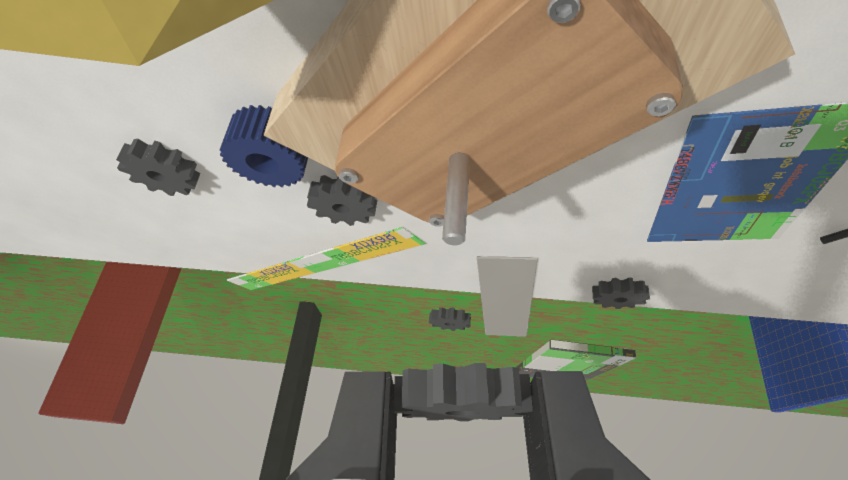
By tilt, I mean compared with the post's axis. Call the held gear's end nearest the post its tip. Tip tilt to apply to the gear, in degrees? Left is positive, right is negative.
-5°
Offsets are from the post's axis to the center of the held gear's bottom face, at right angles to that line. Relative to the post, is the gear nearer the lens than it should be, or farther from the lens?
Farther
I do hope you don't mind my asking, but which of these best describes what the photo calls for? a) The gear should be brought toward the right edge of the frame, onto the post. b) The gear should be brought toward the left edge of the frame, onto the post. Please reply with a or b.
b
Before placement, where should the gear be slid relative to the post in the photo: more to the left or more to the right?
It should be slid more to the left.
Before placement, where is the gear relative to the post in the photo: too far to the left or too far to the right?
It's too far to the right.
